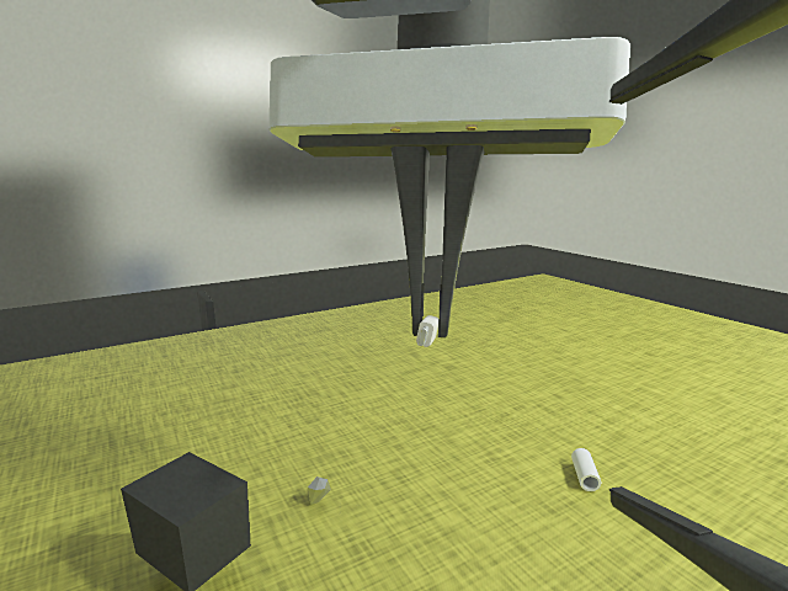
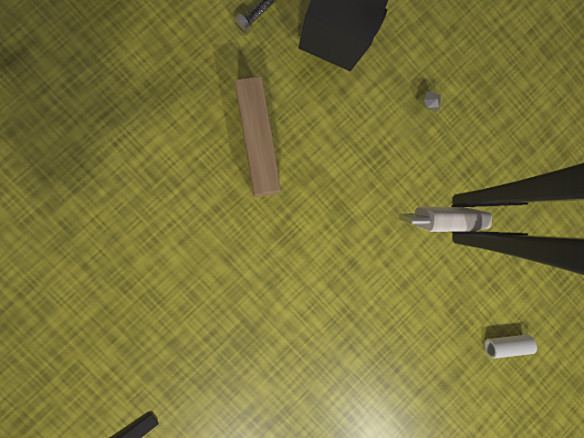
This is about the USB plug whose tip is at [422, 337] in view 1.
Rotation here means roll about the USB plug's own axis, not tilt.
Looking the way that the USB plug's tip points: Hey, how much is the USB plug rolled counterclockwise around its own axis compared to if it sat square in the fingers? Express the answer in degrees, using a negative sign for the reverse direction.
11
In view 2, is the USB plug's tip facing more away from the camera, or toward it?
toward
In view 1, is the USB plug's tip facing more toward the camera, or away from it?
toward
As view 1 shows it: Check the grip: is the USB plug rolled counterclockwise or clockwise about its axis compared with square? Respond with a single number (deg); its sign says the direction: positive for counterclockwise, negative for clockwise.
-11
